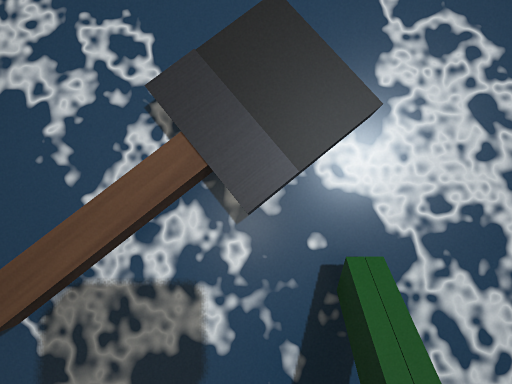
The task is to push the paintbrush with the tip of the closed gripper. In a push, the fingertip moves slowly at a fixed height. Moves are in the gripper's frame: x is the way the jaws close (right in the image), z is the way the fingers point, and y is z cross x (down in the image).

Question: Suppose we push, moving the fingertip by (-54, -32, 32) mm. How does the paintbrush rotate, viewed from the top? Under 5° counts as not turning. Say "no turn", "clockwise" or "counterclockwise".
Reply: no turn

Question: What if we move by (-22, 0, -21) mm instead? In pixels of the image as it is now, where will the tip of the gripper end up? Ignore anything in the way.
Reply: (309, 325)
